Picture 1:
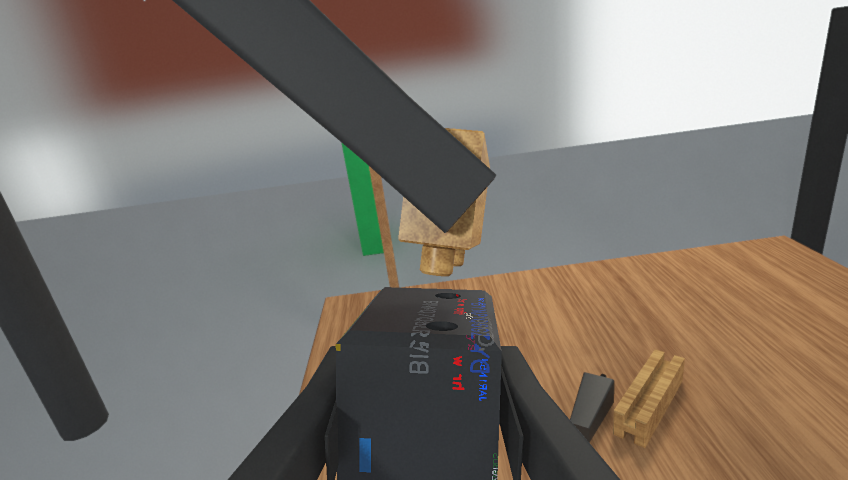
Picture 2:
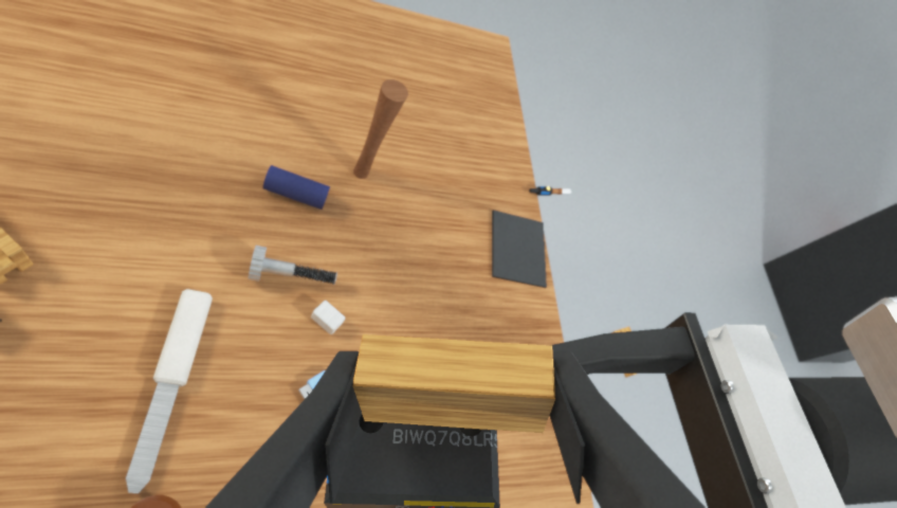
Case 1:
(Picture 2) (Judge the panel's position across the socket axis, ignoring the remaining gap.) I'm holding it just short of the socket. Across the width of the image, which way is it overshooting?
To the right.
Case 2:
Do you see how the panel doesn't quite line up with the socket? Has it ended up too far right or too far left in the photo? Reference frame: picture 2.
It's ended up too far right.
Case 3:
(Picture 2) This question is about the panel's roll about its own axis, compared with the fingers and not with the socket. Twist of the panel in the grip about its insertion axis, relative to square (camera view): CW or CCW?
CW
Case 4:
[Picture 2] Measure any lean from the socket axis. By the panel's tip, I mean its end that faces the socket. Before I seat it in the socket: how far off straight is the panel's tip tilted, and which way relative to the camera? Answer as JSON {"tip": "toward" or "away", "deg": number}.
{"tip": "toward", "deg": 4}
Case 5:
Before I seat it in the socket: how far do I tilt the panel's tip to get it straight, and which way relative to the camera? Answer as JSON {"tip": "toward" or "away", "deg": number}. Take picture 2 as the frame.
{"tip": "away", "deg": 4}
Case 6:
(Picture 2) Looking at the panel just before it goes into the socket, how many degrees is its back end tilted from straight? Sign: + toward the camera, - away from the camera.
-4°
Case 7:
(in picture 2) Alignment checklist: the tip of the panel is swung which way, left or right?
right
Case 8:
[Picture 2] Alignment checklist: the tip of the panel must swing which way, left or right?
left
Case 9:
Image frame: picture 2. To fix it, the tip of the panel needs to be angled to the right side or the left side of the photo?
It needs to be angled to the left side.
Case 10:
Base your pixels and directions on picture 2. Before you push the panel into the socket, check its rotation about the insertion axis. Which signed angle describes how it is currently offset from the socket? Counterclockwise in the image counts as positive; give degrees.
-4°
